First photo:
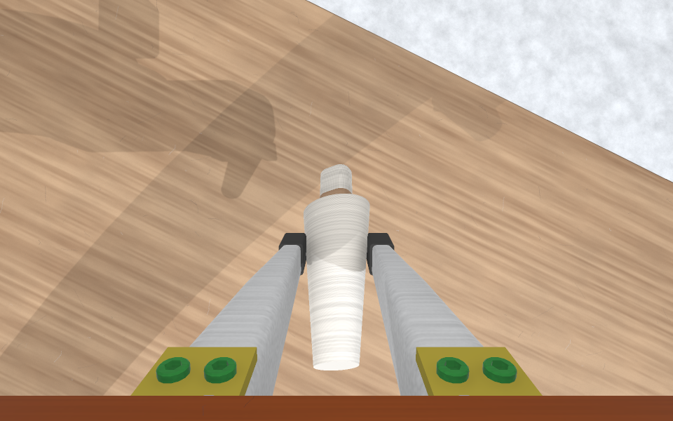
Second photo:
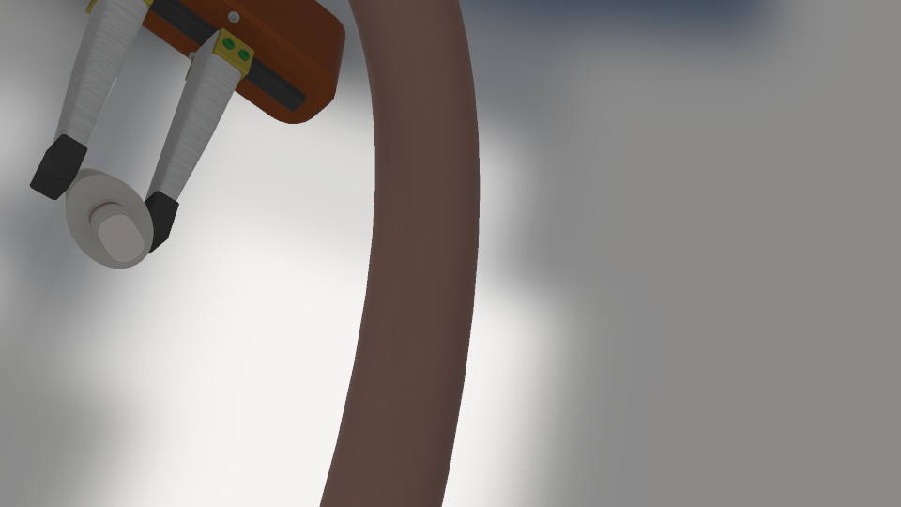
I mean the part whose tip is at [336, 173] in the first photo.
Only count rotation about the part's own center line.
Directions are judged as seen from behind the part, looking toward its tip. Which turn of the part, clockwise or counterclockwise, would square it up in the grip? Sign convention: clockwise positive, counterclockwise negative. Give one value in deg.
29
